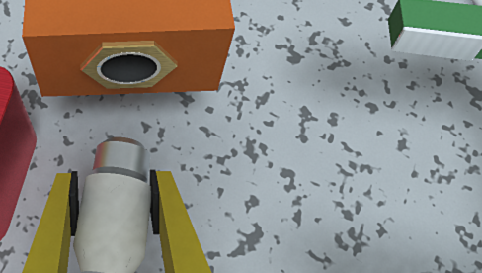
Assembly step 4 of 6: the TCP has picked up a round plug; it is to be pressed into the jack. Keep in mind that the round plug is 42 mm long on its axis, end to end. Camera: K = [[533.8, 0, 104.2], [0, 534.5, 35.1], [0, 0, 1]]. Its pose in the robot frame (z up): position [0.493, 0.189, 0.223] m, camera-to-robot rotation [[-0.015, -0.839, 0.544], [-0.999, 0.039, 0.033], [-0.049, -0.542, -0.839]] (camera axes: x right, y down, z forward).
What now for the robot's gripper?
Tilt the round plug's tail end 10° right, pivoting on its tip. Move the round plug 2.4 mm right and 15.8 mm towards the camera. Then slide it straight in.
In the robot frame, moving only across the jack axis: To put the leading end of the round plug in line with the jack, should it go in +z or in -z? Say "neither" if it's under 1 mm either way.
+z
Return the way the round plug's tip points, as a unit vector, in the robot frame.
[0.98, -0.17, 0.00]
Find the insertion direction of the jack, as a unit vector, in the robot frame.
[1.00, 0.00, 0.00]
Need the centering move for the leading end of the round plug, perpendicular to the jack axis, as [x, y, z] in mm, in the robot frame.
[0.0, -2.4, 15.9]
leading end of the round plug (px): (124, 144)
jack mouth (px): (128, 69)
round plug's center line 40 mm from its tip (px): (105, 270)
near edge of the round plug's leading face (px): (124, 137)
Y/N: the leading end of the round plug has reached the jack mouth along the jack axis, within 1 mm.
no
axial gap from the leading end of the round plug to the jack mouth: 20.4 mm
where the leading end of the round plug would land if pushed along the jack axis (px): (122, 90)
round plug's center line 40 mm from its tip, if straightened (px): (129, 272)
